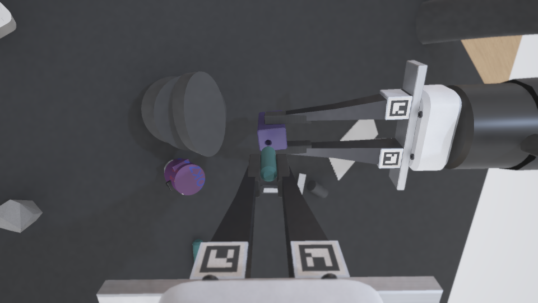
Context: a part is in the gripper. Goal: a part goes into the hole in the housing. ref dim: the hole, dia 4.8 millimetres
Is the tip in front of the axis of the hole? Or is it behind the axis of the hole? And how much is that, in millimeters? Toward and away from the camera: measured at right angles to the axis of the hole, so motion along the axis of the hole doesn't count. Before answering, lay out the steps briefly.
Tip at (268, 145), hole at (268, 142)
Gap along the axis ≈ 4.6 mm
Pushed straight in, it lands at (268, 143)
Its miss has a component of 0.4 px away from the viewer
Scale that way ≈ 1.17 px/mm
Offset = 0.4 / 1.17 = 0.3 mm
Answer: Behind, 0.3 mm

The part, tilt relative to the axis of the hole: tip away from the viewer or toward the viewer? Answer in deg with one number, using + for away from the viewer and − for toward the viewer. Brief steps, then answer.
If it were straight, the part would be seen about 25° from end-on
It's seen about 20° from end-on
Its back end leans 25 - 20 = 5° toward the viewer, so its tip points away from the viewer
Answer: 5

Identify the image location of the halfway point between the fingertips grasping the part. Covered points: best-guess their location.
(268, 161)

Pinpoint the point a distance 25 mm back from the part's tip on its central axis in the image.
(268, 158)

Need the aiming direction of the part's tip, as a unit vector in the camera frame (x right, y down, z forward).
[-0.01, -0.36, 0.93]

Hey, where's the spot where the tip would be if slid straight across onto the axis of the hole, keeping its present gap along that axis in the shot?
(268, 145)

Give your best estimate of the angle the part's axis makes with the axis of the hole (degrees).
5 deg
